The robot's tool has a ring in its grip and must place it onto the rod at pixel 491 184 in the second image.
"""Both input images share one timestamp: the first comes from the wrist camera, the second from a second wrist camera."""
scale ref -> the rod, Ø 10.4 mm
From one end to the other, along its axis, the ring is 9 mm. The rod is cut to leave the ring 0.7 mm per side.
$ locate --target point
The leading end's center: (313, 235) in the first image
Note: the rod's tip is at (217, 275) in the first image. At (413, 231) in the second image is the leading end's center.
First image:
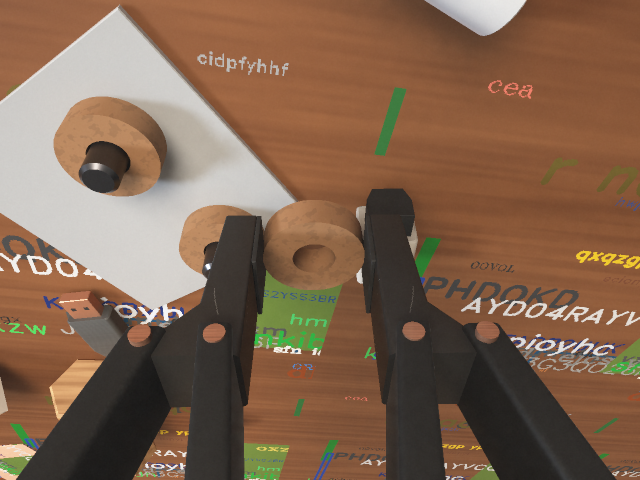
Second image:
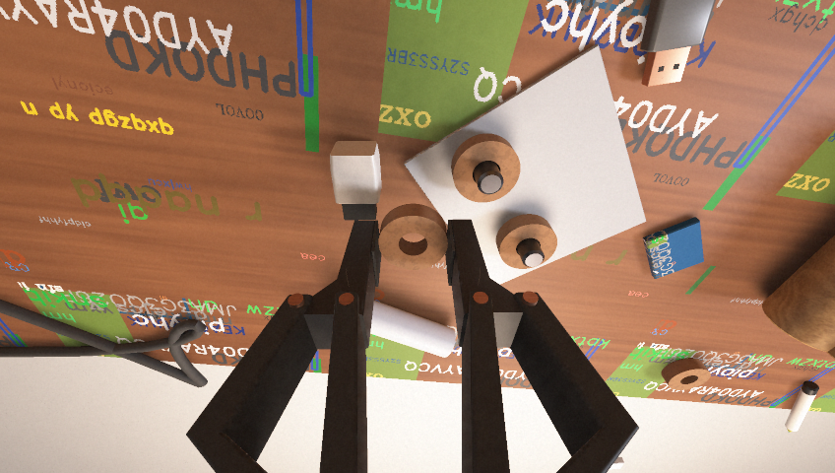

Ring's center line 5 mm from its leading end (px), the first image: (313, 248)
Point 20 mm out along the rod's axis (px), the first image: (209, 328)
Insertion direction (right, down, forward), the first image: [-0.01, -0.73, 0.68]
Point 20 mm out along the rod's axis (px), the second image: (502, 211)
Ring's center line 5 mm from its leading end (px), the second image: (413, 238)
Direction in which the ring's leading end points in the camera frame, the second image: [0.01, -0.61, 0.80]
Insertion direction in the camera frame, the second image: [-0.01, -0.59, 0.80]
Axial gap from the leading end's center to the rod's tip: 2.3 mm
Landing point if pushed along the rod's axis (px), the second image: (413, 228)
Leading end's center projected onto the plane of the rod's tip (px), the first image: (313, 229)
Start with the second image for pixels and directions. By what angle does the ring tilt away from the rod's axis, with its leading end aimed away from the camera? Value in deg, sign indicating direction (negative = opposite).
-1
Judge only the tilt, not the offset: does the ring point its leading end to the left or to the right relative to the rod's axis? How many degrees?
Right, 1 deg
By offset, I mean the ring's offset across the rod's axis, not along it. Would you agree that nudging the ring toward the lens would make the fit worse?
No
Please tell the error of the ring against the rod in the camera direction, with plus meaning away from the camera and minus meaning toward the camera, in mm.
+14.0 mm
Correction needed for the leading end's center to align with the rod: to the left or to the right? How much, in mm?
Right, 34.5 mm
